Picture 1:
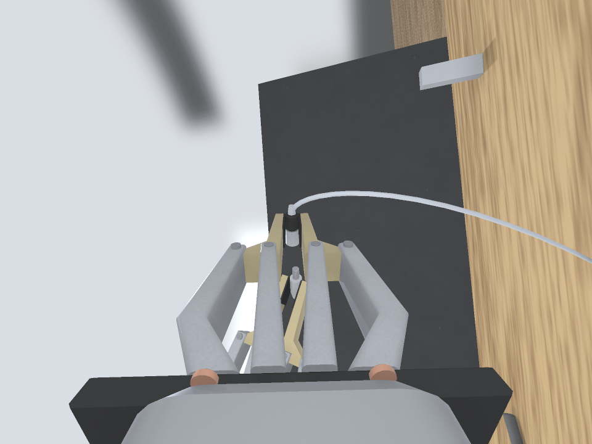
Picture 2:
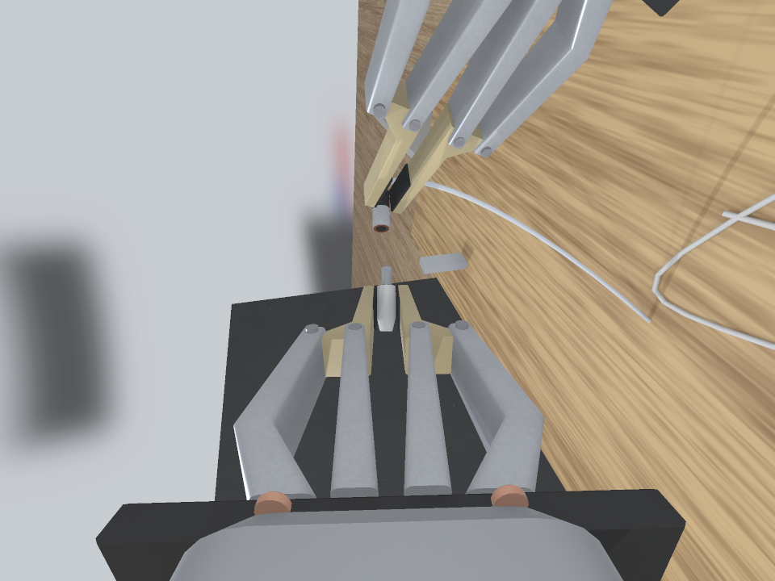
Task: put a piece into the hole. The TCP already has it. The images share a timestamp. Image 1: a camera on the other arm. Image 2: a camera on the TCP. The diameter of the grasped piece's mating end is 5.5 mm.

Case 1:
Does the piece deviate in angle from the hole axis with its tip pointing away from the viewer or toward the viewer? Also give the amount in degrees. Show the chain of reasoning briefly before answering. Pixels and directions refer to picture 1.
Tip at x=295, y=268
20 mm back along its center line: x=296, y=285
If it were straight, that would be at x=296, y=287
The difference has a component of 1.7 px away from the viewer
At about 0.89 px/mm, that's 1.7 / 0.89 = 1.9 mm
Its tail end leans asin(1.9 / 20) = 5° that way, so its tip points toward the viewer
Answer: 5° toward
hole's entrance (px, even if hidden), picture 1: x=292, y=242
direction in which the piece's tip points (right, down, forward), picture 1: [-0.02, -0.82, -0.57]
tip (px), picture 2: x=386, y=266
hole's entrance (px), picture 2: x=381, y=228
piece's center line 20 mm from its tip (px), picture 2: x=386, y=303
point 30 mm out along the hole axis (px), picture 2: x=382, y=280
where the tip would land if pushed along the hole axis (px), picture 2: x=385, y=228
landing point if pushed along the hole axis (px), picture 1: x=295, y=243
